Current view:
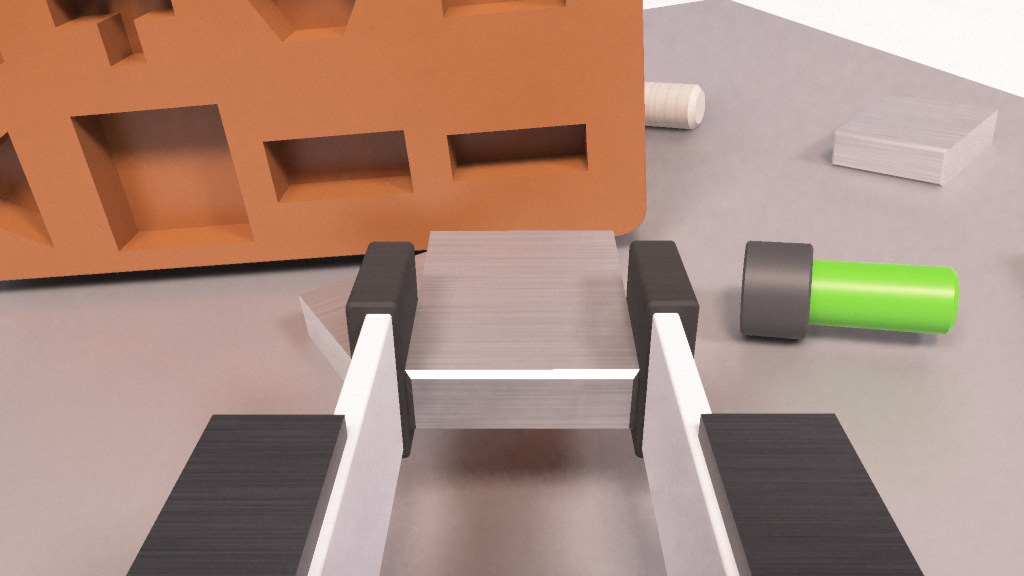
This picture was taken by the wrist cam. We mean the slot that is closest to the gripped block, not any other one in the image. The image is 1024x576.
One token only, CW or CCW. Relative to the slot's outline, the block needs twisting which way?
CCW
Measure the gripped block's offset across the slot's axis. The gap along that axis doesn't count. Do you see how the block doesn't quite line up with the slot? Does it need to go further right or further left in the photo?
It needs to go further left.
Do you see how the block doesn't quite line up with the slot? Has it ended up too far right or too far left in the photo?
It's ended up too far right.
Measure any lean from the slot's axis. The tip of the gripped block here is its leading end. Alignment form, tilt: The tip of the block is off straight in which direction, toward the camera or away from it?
The tip is off straight by 3.9° toward the camera.
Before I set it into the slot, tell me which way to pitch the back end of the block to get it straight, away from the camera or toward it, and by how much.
Toward the camera by 3.9°
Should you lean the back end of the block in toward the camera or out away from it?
toward
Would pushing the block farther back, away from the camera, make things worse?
No
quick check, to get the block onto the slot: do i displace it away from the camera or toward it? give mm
away from the camera, 1.5 mm
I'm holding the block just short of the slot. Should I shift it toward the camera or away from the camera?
I should shift it away from the camera.
